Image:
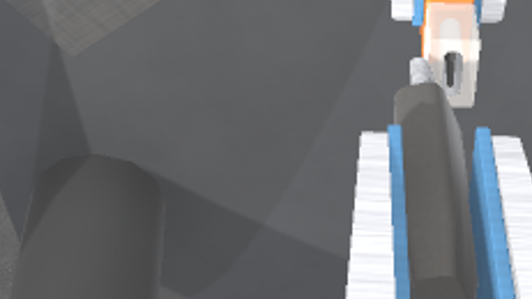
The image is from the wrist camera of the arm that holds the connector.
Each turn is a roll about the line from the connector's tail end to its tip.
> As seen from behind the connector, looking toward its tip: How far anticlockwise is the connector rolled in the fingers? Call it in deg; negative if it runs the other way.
20

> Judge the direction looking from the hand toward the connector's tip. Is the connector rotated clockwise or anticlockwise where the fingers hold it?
anticlockwise

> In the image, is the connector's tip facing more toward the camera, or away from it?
away

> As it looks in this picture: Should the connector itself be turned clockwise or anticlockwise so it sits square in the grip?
clockwise
